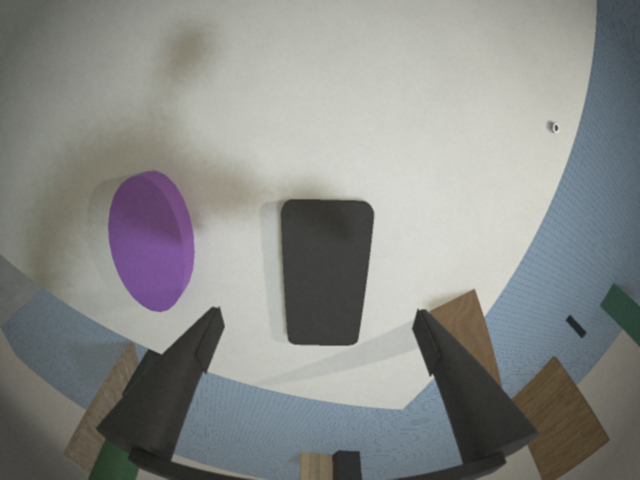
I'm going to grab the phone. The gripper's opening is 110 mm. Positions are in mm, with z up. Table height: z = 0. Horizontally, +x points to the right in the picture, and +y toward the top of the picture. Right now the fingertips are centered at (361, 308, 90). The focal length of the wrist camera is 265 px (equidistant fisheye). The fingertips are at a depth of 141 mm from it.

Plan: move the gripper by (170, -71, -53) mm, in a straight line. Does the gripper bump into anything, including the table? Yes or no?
No

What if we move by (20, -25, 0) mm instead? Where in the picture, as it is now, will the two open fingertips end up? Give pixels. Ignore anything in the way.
(261, 348) and (434, 344)

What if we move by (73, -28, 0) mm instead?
(348, 352) and (496, 337)
